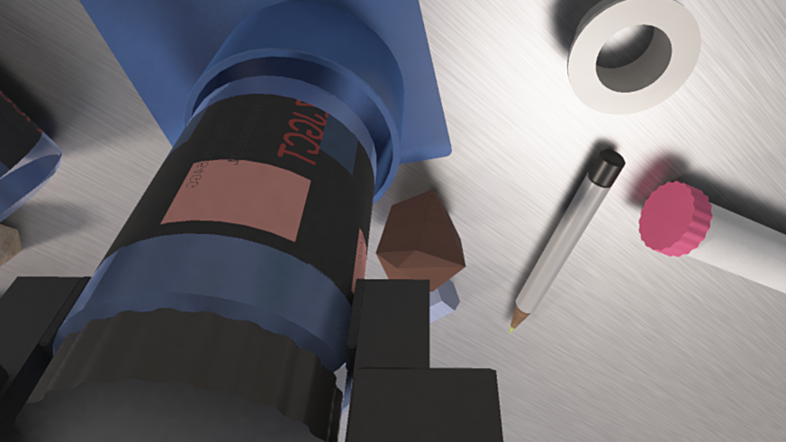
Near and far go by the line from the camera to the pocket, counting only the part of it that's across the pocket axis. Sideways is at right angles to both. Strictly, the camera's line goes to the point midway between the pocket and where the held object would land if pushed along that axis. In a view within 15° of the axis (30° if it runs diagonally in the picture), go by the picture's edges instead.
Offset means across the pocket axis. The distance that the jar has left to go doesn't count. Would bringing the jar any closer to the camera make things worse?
Yes
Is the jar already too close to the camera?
Yes
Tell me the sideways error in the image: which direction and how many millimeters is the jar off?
Left, 1.6 mm
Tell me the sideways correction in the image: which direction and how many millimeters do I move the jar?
Right, 1.6 mm
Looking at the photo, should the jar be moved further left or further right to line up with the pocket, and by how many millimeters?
Further right, 1.6 mm
